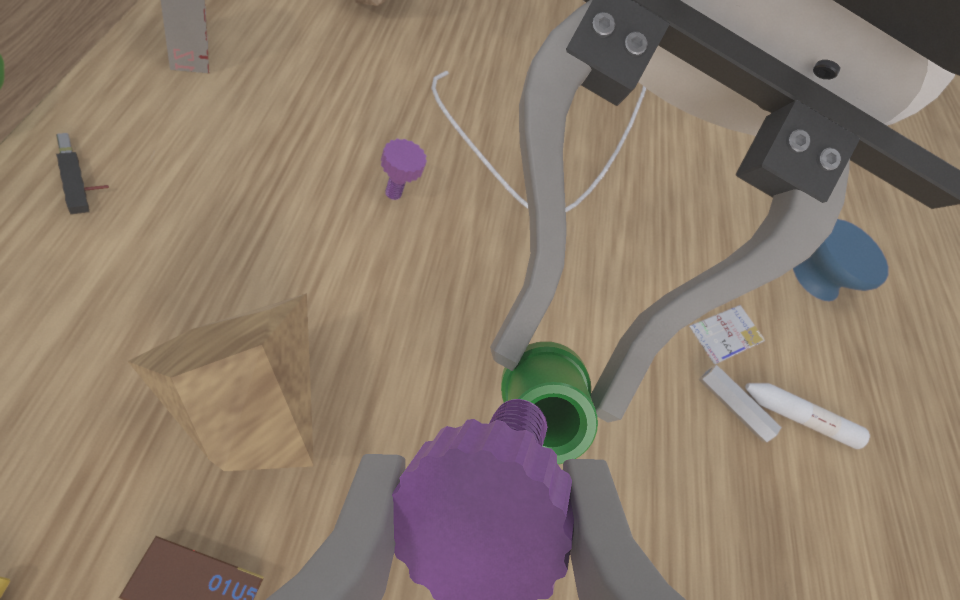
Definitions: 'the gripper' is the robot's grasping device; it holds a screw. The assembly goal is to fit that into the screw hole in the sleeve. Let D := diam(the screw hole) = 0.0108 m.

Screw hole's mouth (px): x=553, y=425
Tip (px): x=519, y=423
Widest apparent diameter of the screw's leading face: 54 px
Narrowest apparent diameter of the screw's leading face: 48 px
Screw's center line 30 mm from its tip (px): x=480, y=522
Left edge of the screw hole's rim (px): x=526, y=428
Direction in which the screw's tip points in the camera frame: [0.24, -0.23, 0.94]
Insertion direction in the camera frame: [0.04, -0.22, 0.98]
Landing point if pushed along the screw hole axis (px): x=518, y=403
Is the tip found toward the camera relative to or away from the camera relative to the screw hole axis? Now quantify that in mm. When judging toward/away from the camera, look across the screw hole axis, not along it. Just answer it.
Toward, 5.5 mm
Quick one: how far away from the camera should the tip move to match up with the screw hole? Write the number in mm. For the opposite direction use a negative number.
5.5
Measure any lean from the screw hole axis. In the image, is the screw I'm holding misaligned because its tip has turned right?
Yes
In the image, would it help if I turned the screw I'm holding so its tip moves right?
No
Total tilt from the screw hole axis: 12 degrees
